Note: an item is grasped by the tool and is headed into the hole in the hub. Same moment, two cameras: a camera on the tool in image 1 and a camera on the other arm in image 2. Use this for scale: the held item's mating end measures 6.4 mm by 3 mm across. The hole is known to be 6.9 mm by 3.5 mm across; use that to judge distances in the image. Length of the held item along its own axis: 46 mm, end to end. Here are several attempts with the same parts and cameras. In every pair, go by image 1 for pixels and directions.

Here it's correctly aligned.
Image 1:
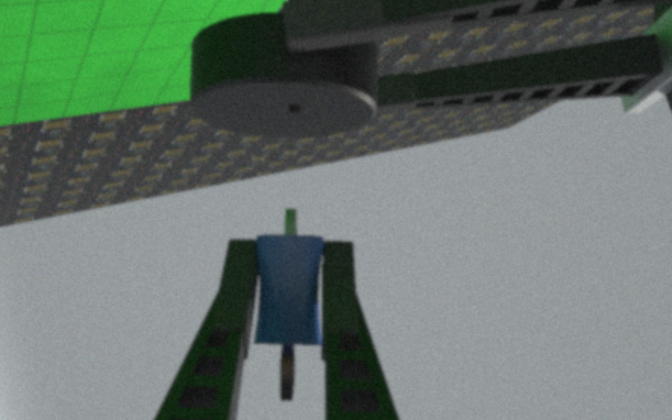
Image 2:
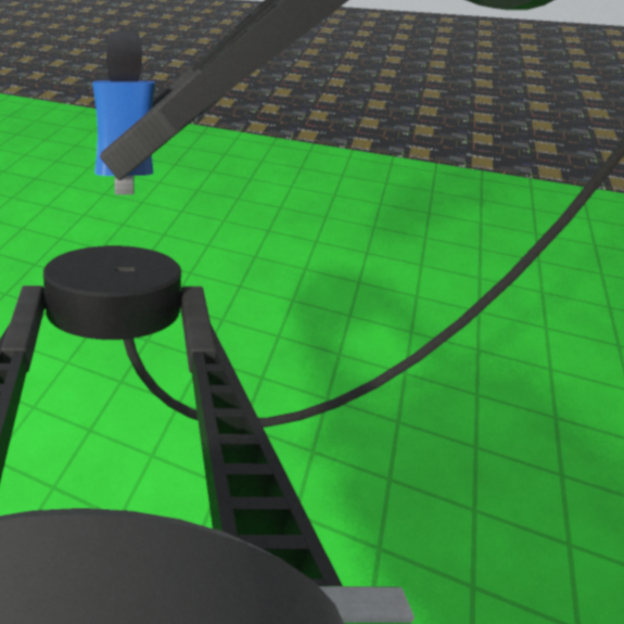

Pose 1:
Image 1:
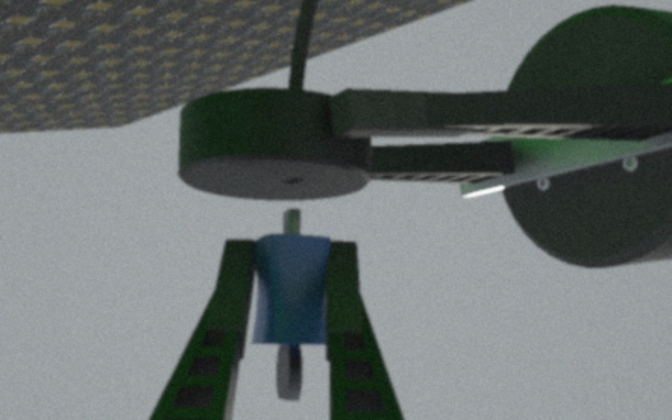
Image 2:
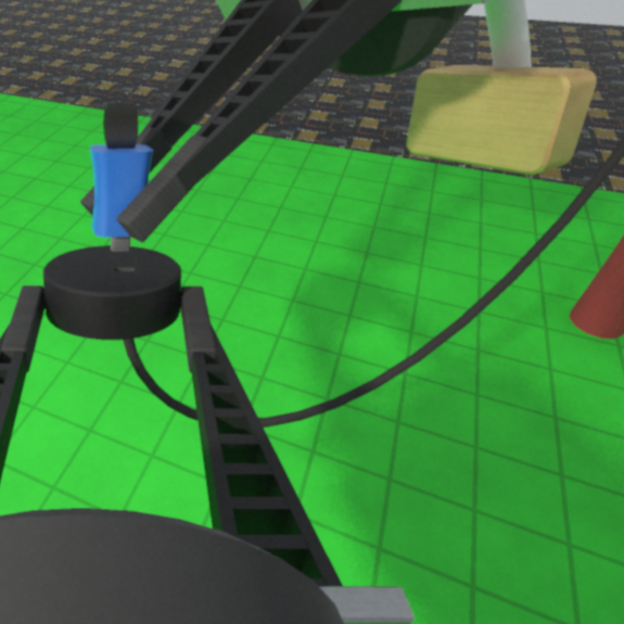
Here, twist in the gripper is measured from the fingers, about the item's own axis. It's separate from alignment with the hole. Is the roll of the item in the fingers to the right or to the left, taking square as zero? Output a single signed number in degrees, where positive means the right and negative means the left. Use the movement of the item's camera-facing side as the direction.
20
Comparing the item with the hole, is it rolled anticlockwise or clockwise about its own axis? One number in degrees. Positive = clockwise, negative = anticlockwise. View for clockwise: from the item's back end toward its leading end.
-11
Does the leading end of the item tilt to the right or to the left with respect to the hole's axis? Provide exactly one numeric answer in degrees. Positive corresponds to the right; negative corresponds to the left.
0
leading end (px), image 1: (291, 210)
